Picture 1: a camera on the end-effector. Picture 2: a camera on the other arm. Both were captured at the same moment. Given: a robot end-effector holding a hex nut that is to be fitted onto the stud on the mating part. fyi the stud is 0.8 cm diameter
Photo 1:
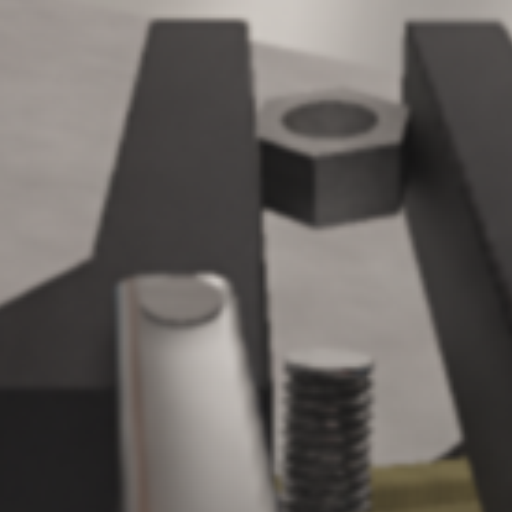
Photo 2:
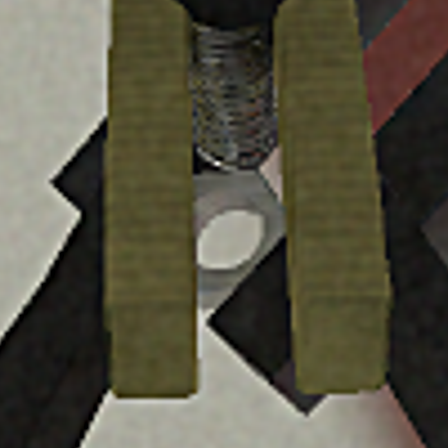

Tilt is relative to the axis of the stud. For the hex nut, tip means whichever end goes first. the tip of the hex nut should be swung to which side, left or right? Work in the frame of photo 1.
left
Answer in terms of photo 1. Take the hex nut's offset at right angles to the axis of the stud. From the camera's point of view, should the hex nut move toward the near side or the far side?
Toward the near side.
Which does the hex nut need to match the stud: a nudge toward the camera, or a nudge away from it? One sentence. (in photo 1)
It needs a nudge toward the camera.
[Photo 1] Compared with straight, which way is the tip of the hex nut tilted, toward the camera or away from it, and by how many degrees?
Away from the camera, 20°
